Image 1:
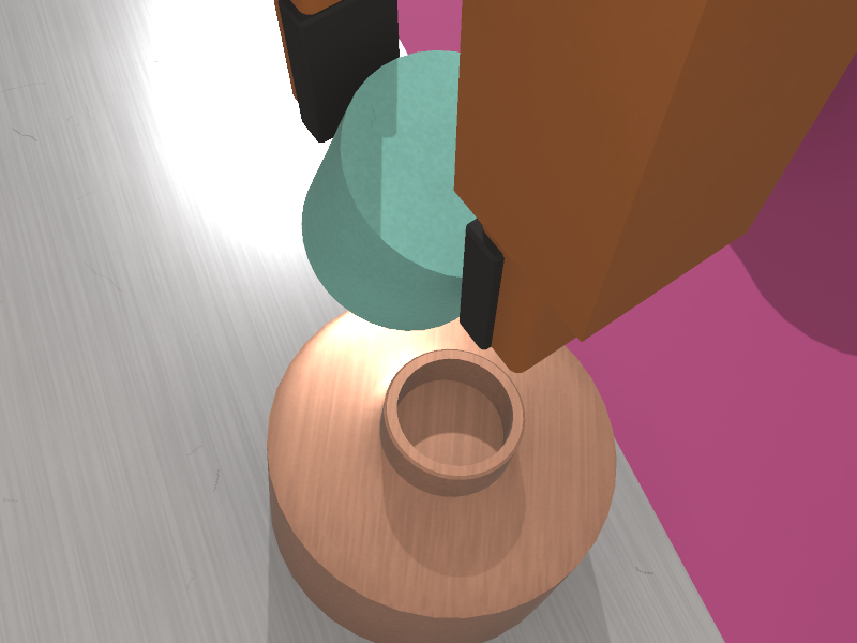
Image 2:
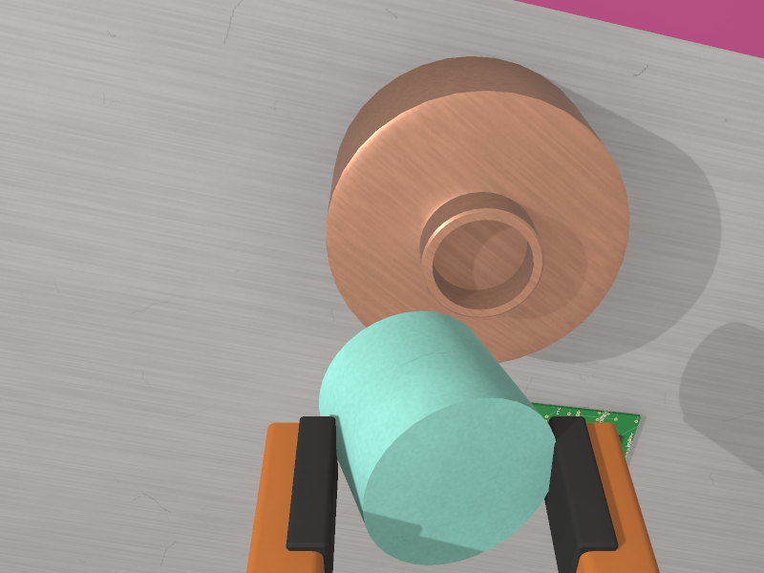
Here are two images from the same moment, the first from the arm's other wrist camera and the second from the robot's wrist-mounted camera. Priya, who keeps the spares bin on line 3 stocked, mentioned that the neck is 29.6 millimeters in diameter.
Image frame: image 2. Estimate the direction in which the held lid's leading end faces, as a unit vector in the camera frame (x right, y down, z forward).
[-0.31, -0.45, 0.84]

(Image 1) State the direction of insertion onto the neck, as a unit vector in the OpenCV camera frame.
[-0.13, 0.51, 0.85]

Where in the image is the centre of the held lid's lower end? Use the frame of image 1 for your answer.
[402, 232]

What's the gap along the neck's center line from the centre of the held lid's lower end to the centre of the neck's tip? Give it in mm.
42.0 mm

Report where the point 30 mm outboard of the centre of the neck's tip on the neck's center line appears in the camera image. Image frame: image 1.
[481, 338]

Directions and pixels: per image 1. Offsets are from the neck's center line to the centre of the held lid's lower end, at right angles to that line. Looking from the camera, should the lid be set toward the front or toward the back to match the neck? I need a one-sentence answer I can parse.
It should be set toward the front.

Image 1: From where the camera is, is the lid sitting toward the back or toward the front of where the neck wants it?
back

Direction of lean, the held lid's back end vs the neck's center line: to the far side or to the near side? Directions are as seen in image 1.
Near side

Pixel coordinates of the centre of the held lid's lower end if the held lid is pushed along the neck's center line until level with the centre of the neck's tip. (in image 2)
[400, 285]

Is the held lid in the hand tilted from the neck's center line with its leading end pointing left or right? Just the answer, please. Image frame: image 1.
Left

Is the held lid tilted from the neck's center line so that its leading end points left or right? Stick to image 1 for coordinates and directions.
Left

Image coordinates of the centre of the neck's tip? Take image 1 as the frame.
[455, 410]

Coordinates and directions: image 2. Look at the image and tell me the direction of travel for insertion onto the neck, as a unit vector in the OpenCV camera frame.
[0.00, -0.48, 0.88]

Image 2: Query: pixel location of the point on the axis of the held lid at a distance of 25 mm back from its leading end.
[453, 469]

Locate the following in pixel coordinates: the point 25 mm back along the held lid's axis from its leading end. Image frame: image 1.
[450, 173]

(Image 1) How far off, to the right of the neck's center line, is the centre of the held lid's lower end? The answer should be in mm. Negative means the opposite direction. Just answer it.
-18.2

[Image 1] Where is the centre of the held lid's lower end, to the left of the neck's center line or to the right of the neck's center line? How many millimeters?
Left, 18.2 mm

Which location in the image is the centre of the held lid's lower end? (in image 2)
[404, 388]

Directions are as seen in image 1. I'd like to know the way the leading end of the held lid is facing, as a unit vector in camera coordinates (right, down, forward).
[-0.31, 0.26, 0.91]

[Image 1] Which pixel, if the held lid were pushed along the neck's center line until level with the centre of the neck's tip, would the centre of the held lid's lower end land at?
[381, 350]

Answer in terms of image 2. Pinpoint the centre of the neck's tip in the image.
[482, 266]
